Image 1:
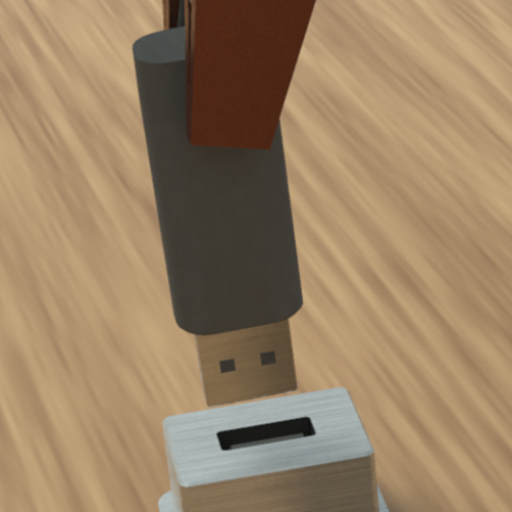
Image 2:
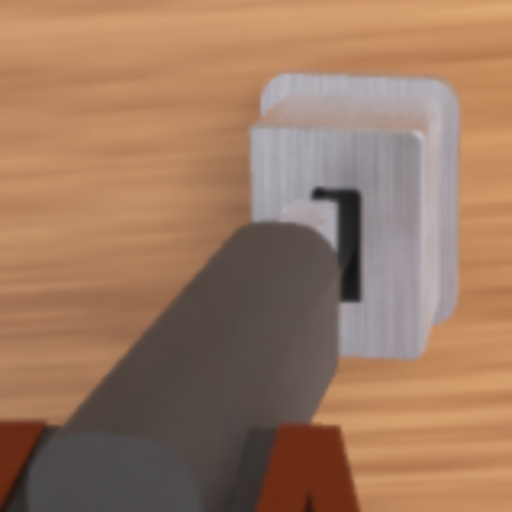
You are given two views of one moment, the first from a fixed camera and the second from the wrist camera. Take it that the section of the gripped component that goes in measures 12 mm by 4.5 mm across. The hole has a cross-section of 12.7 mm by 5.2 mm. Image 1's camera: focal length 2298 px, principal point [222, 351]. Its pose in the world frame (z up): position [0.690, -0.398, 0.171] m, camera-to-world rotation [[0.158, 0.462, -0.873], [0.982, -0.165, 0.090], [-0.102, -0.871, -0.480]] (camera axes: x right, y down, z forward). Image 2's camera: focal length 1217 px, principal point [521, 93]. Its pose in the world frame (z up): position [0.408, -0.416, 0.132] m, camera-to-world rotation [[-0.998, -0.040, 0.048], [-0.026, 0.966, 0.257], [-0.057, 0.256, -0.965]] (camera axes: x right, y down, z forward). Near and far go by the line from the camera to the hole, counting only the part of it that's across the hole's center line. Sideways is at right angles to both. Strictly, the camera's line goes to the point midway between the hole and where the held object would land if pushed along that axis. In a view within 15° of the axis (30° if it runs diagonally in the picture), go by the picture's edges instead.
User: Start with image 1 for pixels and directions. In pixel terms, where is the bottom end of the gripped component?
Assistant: [250, 391]
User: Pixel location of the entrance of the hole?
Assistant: [265, 433]
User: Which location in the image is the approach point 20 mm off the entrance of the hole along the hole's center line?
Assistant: [251, 299]
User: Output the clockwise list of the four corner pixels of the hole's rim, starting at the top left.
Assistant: [215, 431], [309, 415], [317, 435], [221, 451]
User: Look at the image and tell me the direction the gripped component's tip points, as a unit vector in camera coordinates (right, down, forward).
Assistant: [0.13, 0.86, 0.50]
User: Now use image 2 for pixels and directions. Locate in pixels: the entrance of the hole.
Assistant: [337, 246]
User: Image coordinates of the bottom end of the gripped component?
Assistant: [314, 258]
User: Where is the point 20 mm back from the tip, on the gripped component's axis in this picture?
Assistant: [256, 346]
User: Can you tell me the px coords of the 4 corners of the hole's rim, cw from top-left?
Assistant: [311, 187], [361, 189], [362, 303], [313, 301]
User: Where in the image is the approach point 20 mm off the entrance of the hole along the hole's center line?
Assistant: [290, 331]
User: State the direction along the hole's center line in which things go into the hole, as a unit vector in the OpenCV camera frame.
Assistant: [0.06, -0.26, 0.97]
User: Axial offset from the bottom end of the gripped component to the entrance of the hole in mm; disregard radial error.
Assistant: 7 mm
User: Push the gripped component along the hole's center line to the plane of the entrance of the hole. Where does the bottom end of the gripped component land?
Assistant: [329, 232]
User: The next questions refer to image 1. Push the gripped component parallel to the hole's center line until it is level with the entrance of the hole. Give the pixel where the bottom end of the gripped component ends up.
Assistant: [255, 438]
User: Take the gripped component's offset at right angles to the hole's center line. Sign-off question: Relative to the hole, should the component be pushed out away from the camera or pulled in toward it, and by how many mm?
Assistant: Out away from the camera, 1 mm
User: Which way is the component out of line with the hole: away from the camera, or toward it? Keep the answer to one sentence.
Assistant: It is out of line toward the camera.
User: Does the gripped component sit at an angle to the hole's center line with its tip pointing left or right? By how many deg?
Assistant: 1.6 degrees right
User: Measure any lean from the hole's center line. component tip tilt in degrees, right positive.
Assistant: 1.6
